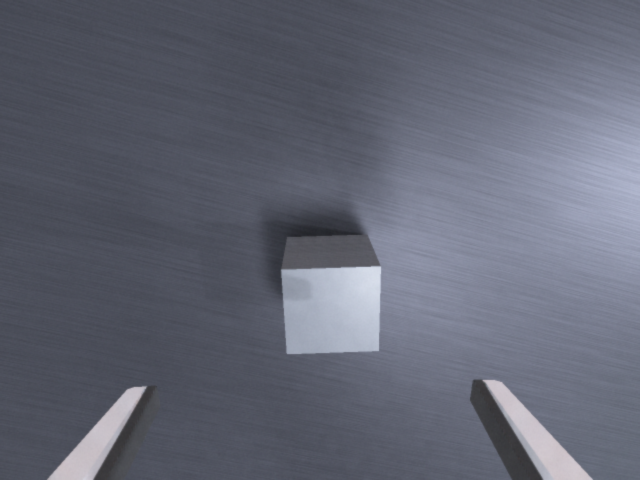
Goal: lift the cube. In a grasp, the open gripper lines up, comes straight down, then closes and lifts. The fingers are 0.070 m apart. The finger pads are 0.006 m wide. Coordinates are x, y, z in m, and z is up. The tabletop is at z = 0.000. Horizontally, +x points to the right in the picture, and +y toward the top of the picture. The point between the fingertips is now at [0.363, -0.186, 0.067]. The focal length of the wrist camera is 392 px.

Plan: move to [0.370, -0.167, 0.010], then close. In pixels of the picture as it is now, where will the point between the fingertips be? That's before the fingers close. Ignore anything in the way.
[333, 231]

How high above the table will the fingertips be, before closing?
0.010 m

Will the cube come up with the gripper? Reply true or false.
false

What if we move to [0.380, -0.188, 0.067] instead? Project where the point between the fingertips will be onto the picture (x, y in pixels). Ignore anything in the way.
[387, 399]

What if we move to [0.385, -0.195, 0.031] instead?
[382, 334]
